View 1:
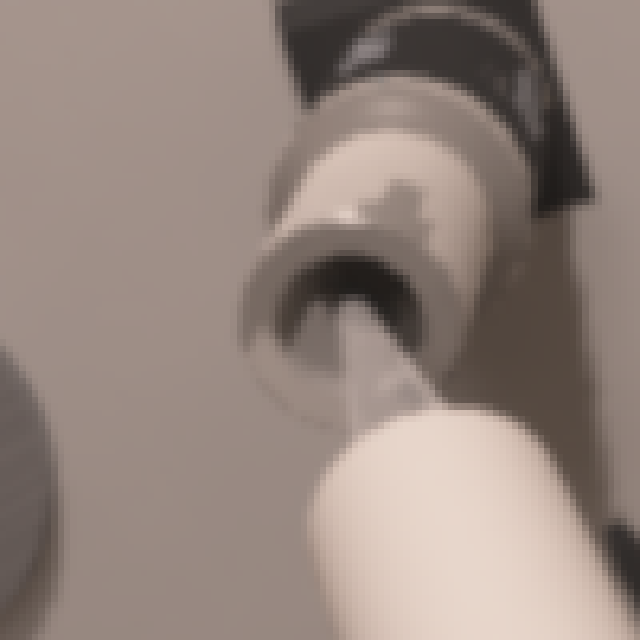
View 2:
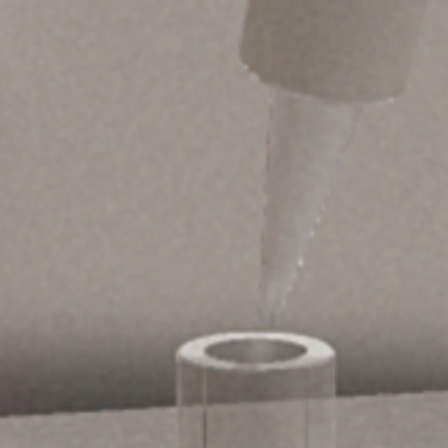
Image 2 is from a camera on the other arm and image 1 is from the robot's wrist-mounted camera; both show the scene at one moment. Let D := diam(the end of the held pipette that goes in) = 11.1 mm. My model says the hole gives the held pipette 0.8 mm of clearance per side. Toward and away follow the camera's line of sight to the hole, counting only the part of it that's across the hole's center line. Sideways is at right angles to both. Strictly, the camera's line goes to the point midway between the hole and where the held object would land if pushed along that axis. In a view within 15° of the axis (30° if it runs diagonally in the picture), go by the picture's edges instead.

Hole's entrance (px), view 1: x=350, y=326
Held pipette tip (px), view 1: x=352, y=311
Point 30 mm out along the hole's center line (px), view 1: x=300, y=444
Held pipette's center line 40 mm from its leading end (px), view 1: x=458, y=577
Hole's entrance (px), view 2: x=255, y=350
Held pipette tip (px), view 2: x=267, y=322
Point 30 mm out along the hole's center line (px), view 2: x=255, y=96
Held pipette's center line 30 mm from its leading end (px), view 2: x=317, y=91
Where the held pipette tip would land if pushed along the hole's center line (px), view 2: x=267, y=346
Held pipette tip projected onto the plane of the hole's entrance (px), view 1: x=357, y=301
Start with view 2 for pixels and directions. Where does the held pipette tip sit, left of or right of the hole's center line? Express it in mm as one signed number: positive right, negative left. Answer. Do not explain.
1.4
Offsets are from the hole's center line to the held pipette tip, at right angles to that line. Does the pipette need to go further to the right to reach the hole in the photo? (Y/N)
N
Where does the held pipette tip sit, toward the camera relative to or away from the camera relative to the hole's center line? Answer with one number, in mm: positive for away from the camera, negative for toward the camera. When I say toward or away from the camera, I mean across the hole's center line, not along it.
1.7
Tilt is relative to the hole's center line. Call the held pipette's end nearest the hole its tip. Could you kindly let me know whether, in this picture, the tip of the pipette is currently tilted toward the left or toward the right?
The tip is tilted toward the left.
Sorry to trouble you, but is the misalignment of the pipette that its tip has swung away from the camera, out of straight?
Yes
